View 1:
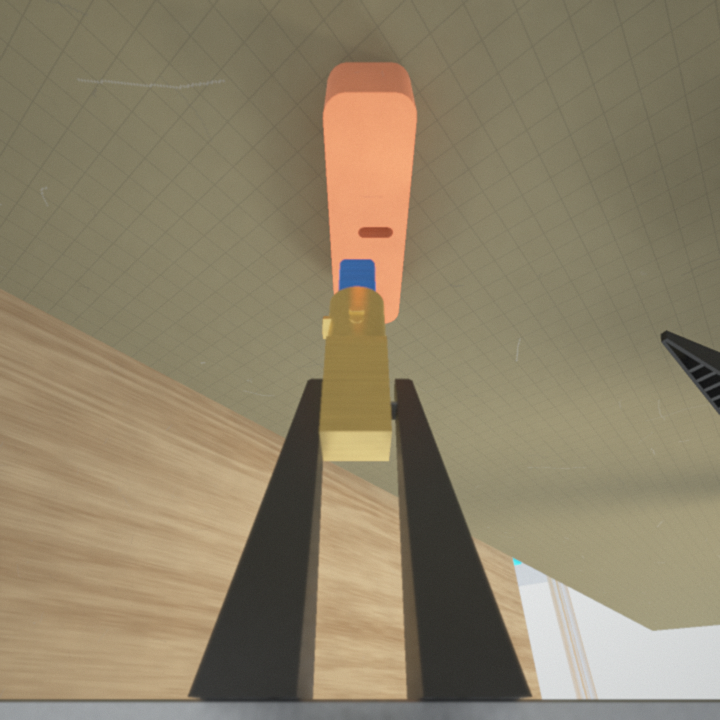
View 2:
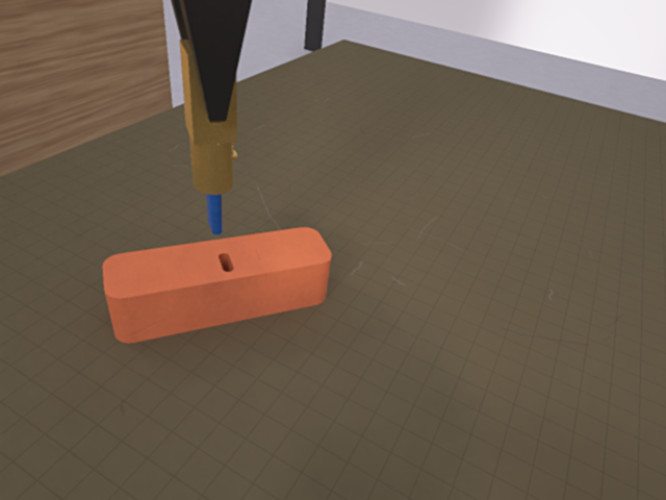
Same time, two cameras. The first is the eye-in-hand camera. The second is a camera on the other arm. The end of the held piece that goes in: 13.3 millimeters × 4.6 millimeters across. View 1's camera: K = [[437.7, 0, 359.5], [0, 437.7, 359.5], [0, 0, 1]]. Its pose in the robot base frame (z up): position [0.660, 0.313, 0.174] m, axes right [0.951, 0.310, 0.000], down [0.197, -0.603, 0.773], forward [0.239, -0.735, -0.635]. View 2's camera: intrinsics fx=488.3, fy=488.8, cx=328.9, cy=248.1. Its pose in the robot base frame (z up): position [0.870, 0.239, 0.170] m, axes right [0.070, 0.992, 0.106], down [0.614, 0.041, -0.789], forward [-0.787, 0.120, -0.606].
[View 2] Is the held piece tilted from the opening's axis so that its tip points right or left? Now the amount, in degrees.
0.0°
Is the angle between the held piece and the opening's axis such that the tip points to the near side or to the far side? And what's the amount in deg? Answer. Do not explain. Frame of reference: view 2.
0.1° to the near side
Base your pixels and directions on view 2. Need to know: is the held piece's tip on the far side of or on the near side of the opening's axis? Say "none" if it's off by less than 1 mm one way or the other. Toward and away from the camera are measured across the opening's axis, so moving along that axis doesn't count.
Far side
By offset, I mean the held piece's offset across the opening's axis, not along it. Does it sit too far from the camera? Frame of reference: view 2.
Yes.
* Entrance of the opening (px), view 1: x=375, y=232
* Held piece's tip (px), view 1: x=357, y=263
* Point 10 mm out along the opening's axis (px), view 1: x=376, y=248
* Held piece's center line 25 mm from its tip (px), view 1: x=356, y=310
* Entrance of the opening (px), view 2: x=226, y=262
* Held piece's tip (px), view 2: x=215, y=226
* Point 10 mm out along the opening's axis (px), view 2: x=225, y=244
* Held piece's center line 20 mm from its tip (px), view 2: x=213, y=187
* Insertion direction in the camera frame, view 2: [-0.11, 0.79, 0.61]
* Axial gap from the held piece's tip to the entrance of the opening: 15.4 mm
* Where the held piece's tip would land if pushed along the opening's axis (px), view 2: x=216, y=253
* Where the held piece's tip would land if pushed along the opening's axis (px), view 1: x=357, y=238
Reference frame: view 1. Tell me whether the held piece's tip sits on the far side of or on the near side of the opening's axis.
Far side
